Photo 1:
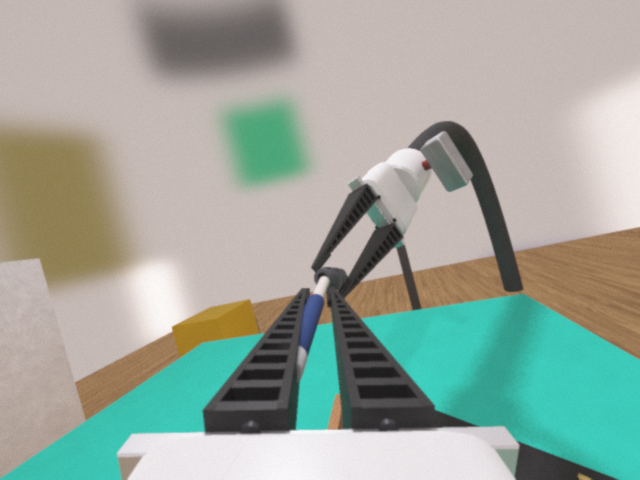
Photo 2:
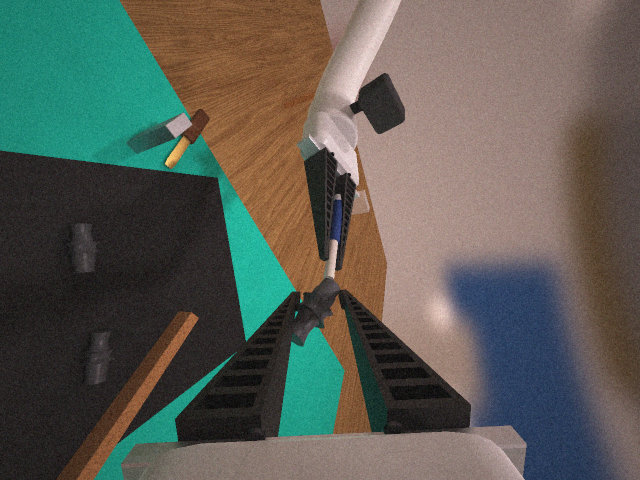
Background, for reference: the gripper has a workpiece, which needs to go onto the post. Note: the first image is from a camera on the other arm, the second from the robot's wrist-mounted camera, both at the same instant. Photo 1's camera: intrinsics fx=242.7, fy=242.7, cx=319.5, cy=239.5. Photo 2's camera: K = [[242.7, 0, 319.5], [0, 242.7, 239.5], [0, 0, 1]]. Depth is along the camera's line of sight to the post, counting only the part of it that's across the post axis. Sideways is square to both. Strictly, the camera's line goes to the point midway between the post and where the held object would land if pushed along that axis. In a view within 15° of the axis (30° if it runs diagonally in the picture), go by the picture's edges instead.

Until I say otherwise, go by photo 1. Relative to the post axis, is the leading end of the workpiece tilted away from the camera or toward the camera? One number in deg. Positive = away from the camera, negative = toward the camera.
-13

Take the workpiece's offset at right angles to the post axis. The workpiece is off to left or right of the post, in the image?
Left

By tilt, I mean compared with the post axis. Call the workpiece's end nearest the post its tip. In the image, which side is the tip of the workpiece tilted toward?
Left

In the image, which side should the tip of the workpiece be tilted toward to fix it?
Right
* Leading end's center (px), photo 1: (322, 277)
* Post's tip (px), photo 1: (324, 281)
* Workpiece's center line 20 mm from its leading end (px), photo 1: (330, 278)
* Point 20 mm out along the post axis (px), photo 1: (327, 273)
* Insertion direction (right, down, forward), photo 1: [-0.15, 0.17, -0.97]
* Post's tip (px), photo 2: (328, 279)
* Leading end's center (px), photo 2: (331, 285)
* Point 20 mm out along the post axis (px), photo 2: (325, 301)
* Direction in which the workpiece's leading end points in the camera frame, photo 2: [0.54, -0.59, 0.60]
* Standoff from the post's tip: 4.6 mm
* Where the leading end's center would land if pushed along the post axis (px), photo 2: (332, 280)
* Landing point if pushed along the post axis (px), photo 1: (321, 279)

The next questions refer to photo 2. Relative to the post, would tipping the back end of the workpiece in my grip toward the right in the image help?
Yes
